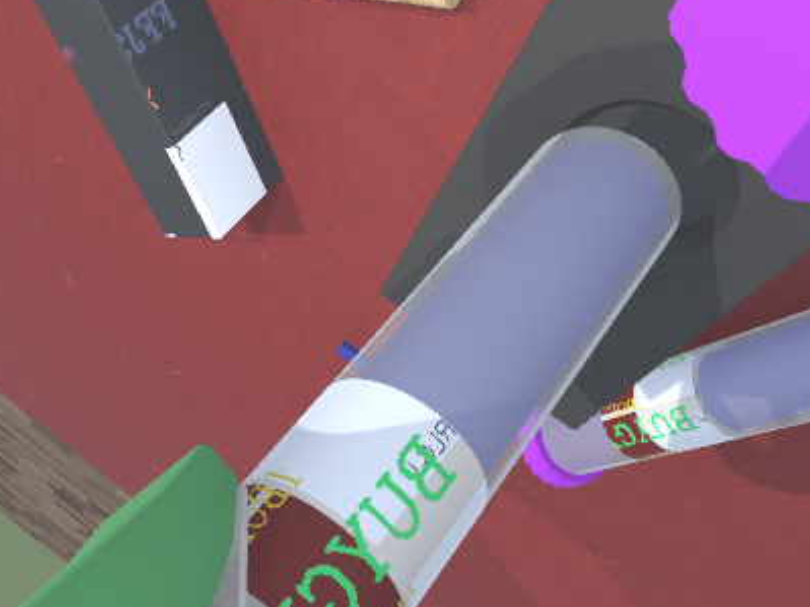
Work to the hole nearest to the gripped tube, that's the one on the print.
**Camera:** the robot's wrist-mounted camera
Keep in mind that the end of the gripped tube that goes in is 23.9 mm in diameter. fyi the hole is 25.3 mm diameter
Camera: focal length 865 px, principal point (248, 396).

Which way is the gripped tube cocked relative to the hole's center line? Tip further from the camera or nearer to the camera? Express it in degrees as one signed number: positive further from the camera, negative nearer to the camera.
1.2
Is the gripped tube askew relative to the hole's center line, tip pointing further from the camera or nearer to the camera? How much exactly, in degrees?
Further, 1.2 degrees
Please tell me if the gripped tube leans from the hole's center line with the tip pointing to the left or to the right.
Right
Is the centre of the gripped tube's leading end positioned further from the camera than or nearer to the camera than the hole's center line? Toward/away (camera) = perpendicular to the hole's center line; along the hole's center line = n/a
Nearer
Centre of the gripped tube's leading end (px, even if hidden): (602, 194)
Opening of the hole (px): (638, 183)
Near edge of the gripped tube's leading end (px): (636, 141)
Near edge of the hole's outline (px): (680, 123)
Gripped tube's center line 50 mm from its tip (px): (436, 405)
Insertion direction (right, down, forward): [0.58, -0.68, 0.45]
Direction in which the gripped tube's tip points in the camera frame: [0.61, -0.65, 0.45]
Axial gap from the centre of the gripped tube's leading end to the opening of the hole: 7.8 mm
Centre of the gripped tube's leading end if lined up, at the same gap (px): (620, 212)
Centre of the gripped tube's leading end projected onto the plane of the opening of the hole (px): (622, 165)
